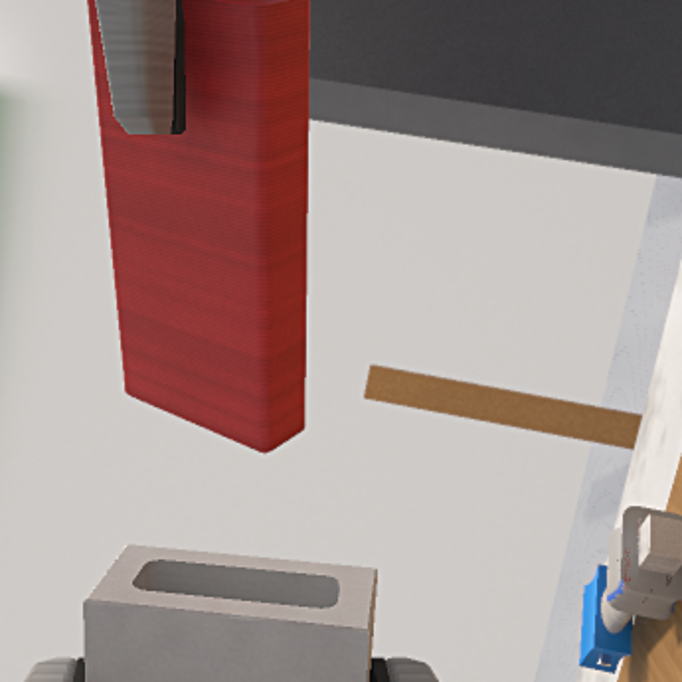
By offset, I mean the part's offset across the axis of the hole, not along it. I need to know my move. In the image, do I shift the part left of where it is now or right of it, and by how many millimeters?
Right of it, 4.0 mm

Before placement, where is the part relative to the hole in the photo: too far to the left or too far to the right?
It's too far to the left.

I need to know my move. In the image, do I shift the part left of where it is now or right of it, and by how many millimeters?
Right of it, 4.0 mm

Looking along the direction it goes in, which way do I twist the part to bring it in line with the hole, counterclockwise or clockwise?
Twist it 31° counterclockwise.

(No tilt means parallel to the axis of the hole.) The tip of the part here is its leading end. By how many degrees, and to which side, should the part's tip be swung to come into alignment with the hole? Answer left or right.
3 degrees, left

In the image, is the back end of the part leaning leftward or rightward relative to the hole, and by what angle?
Leftward, 3°

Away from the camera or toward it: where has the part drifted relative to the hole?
Away from it

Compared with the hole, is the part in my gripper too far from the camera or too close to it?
It's too far from the camera.

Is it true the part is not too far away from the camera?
No

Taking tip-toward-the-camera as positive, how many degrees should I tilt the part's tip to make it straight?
15 degrees

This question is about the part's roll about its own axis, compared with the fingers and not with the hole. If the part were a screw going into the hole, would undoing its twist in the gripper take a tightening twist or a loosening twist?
It would take a loosening twist of 14 degrees.
